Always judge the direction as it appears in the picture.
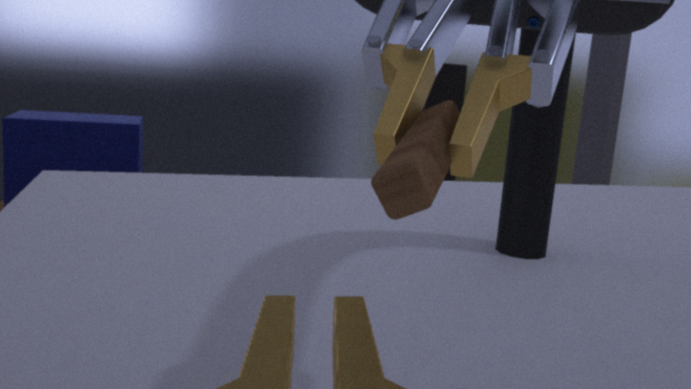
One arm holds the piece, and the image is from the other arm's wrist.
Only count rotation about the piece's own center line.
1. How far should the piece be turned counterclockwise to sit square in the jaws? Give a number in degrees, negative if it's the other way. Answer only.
-29

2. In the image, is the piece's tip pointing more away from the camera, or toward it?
toward
